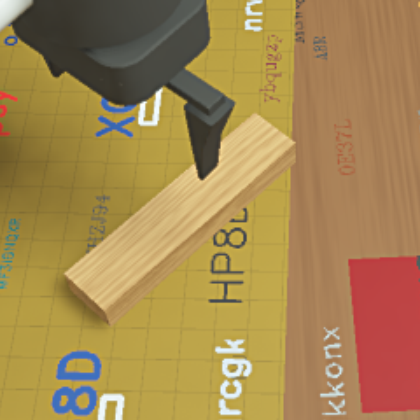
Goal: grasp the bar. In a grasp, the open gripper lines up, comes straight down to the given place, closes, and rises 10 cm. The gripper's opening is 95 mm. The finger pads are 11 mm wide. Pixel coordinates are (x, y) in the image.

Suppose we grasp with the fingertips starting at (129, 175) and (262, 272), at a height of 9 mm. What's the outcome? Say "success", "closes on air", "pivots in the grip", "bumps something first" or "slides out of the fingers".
success
